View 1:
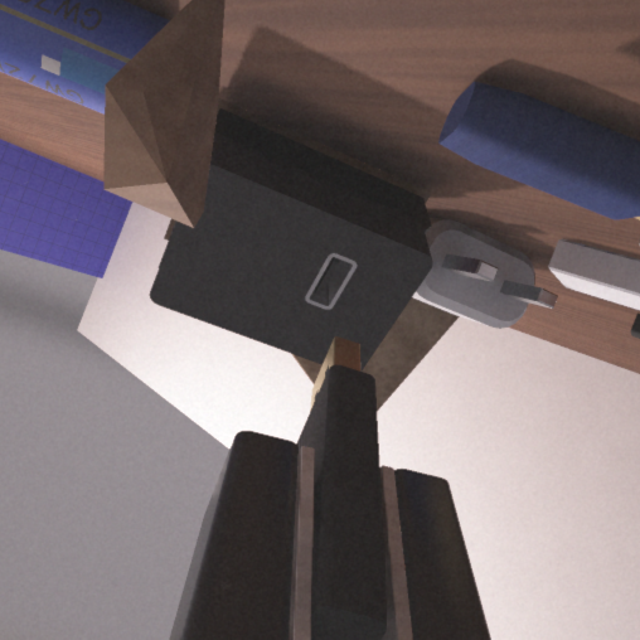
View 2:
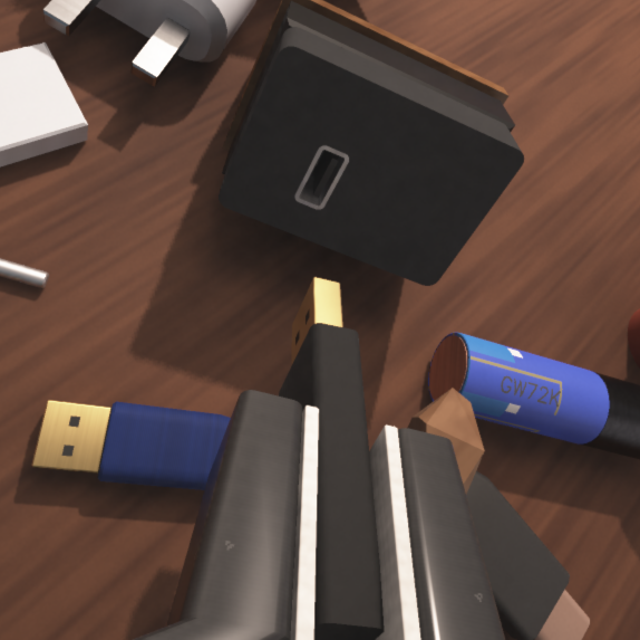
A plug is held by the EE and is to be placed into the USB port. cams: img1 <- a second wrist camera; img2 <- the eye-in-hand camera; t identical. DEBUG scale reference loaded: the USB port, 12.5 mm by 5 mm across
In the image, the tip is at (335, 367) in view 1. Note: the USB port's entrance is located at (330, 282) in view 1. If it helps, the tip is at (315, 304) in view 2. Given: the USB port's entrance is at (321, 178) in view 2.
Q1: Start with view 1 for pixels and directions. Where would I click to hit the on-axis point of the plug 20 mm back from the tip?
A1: (332, 451)

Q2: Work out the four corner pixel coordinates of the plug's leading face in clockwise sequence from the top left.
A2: (335, 334), (360, 343), (336, 397), (311, 390)

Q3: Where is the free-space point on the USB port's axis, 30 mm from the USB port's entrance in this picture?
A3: (331, 376)

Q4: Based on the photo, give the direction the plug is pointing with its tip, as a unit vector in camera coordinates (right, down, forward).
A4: [0.07, -0.45, 0.89]

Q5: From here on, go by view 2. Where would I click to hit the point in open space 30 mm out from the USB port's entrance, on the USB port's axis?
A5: (319, 264)

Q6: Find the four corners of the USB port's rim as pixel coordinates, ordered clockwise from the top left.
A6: (323, 148), (345, 158), (319, 206), (298, 197)

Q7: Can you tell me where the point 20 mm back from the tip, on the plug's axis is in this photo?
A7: (317, 408)

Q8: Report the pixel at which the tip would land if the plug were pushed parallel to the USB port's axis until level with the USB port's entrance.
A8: (318, 201)

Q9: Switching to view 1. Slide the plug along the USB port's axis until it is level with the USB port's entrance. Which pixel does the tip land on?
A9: (333, 261)

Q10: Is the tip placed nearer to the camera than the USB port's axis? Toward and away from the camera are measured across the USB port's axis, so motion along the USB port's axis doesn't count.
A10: yes

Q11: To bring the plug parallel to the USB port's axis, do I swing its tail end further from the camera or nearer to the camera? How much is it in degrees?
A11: 7° further

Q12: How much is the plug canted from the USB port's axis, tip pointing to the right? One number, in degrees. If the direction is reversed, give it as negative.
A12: +2

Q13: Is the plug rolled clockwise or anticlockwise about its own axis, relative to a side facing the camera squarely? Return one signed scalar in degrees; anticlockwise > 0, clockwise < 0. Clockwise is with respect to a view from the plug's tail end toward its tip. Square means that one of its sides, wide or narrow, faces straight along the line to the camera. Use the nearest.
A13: -18

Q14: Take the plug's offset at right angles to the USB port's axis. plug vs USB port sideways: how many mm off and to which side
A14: 1 mm, right

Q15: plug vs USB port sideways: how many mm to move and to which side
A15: 1 mm, left

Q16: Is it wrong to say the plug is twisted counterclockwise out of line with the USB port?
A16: No
